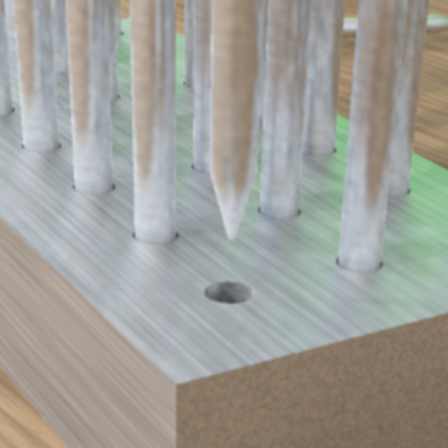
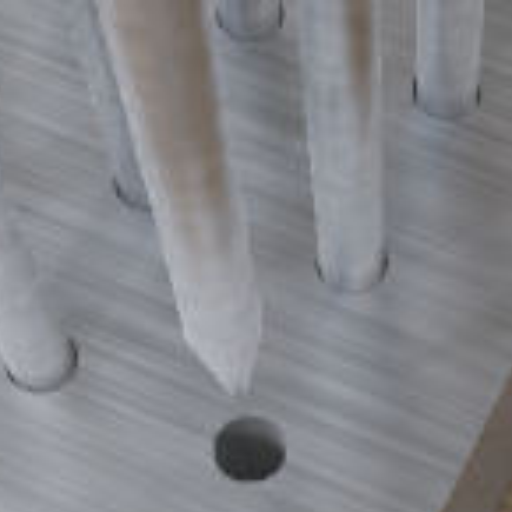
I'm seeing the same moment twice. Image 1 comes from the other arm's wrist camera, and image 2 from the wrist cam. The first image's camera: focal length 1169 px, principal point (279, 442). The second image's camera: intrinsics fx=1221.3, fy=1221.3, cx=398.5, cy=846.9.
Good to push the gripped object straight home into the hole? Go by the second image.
Yes. It's lined up and straight, so slide it straight in.
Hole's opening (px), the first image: (229, 292)
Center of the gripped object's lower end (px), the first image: (231, 237)
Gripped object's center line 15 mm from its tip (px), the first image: (234, 111)
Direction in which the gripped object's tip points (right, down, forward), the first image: [-0.05, 0.84, 0.55]
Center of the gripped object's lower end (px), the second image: (239, 396)
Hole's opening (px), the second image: (250, 449)
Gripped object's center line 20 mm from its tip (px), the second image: (196, 201)
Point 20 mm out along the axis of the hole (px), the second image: (213, 283)
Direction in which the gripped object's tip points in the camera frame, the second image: [0.00, 0.23, 0.97]
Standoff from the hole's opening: 7.0 mm
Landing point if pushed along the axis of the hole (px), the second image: (250, 446)
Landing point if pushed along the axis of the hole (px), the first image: (230, 291)
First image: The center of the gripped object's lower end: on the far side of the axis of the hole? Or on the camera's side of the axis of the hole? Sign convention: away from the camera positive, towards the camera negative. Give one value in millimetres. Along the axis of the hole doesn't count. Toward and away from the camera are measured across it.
0.2
